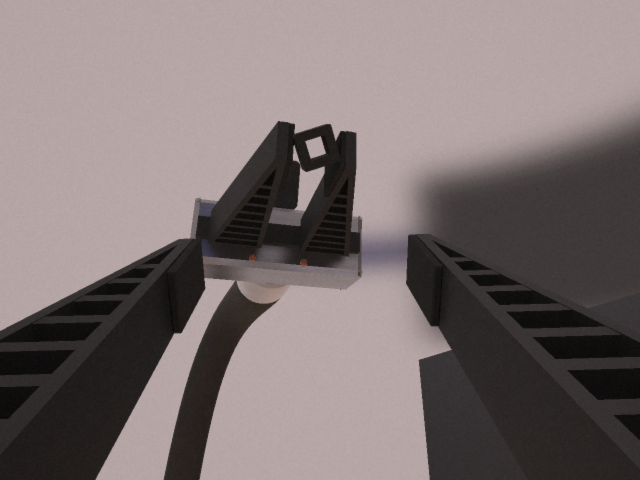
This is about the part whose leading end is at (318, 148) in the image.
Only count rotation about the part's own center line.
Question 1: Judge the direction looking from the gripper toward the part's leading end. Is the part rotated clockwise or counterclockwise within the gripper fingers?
Clockwise

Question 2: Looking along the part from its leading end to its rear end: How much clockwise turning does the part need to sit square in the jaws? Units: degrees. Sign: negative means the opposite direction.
25

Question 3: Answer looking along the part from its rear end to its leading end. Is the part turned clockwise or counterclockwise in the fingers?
Clockwise
